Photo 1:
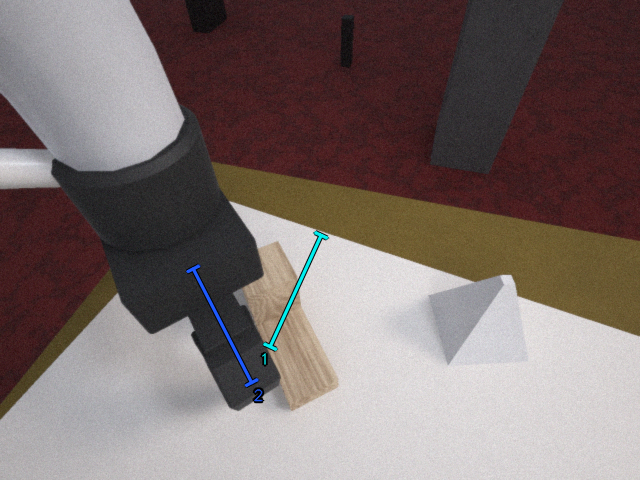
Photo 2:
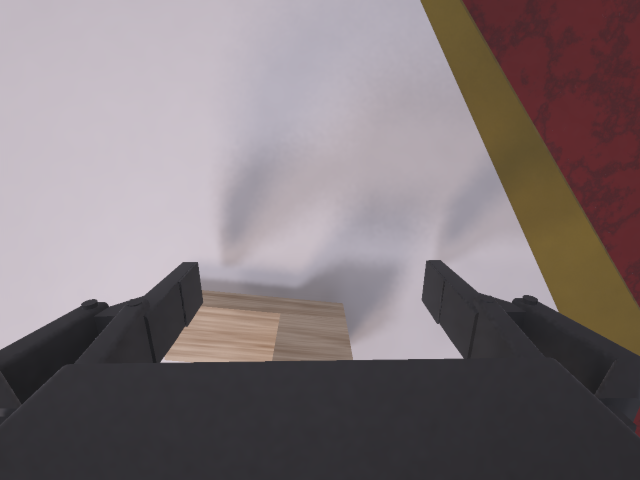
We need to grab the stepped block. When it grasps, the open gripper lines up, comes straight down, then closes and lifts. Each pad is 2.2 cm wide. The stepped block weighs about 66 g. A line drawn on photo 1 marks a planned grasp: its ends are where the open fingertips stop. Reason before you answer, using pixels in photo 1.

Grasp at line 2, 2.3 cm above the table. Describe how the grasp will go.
Open fingertips: (193, 268) and (251, 382)
Way in: clear.
Between the pads: nothing. They close 1.0 cm to the side of it.
Answer: The fingers miss it, and close on air.
